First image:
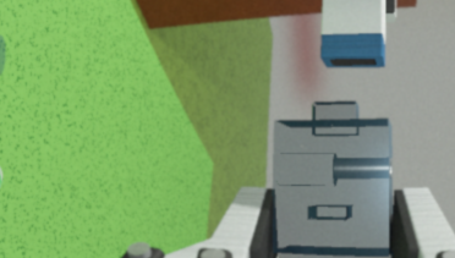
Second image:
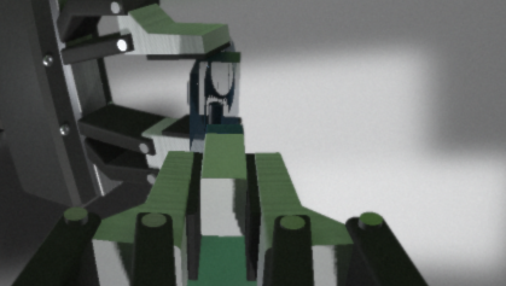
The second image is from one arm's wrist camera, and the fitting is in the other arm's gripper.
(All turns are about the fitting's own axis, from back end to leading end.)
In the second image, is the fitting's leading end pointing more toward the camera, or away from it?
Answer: Toward

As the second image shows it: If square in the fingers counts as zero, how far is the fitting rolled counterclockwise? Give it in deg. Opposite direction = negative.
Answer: -10

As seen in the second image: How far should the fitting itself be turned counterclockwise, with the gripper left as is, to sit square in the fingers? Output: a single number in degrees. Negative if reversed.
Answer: 10
